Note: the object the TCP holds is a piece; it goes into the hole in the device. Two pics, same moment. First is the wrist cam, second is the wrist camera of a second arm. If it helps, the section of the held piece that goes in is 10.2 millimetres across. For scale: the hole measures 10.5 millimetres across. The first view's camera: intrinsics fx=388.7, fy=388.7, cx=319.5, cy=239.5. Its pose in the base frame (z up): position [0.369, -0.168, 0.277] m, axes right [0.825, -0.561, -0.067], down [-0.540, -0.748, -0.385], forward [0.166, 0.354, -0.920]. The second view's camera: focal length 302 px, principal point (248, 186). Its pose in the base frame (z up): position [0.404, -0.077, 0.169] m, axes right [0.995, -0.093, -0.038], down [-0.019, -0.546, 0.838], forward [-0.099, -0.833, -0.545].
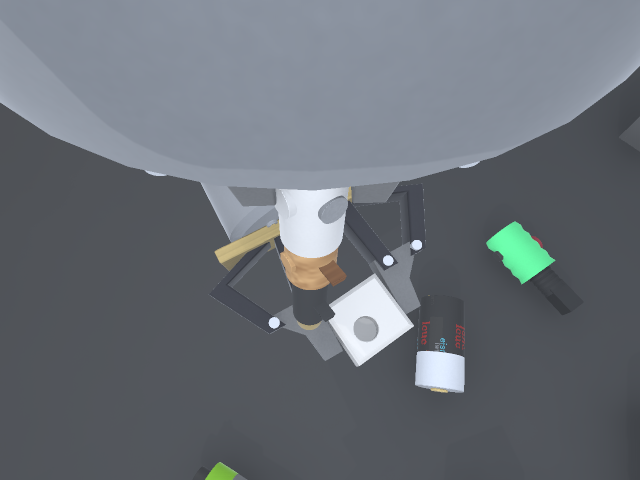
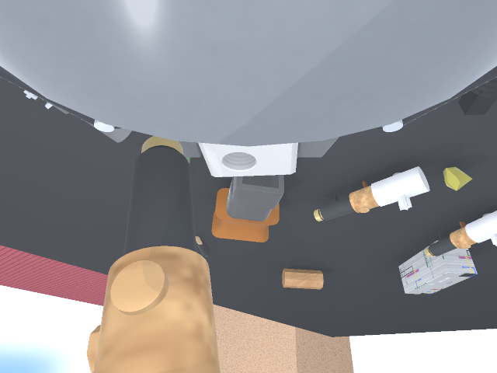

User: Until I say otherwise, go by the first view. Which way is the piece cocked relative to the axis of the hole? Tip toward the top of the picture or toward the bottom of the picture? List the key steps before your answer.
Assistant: Tip at (309, 319)
50 mm back along its center line: (311, 241)
If it were straight, that would be at (304, 296)
The difference has a component of 58.4 px toward the top of the picture
At about 3.3 px/mm, that's 58.4 / 3.3 = 17.7 mm
Its tail end leans asin(17.7 / 50) = 21° that way, so its tip points toward the bottom of the picture
Answer: Down
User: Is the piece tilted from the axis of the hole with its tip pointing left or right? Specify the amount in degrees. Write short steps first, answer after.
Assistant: Tip at (309, 319)
50 mm back along its center line: (311, 241)
If it were straight, that would be at (304, 296)
The difference has a component of 5.5 px right
At about 3.4 px/mm, that's 5.5 / 3.4 = 1.6 mm
Its tail end leans asin(1.6 / 50) = 2° that way, so its tip points left
Answer: 2° left
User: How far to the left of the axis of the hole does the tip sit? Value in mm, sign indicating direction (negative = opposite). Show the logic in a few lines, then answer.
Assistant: Tip at (309, 319), hole at (366, 328)
Gap along the axis ≈ 5.5 mm
Pushed straight in, it lands at (309, 320)
Its miss has a component of 56.5 px left
Scale that way ≈ 2.4 px/mm
Offset = 56.5 / 2.4 = 23.5 mm
Answer: 23.5
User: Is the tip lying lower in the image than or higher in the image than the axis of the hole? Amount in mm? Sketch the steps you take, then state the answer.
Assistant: Tip at (309, 319), hole at (366, 328)
Gap along the axis ≈ 5.5 mm
Pushed straight in, it lands at (309, 320)
Its miss has a component of 7.8 px toward the top of the picture
Scale that way ≈ 2.44 px/mm
Offset = 7.8 / 2.44 = 3.2 mm
Answer: 3.2 mm higher
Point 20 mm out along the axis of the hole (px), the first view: (372, 322)
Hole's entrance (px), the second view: (239, 162)
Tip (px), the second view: (162, 150)
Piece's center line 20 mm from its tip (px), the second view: (161, 208)
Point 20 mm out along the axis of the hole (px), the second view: (237, 224)
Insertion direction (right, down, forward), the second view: [0.01, -0.89, 0.46]
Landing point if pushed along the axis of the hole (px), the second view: (165, 133)
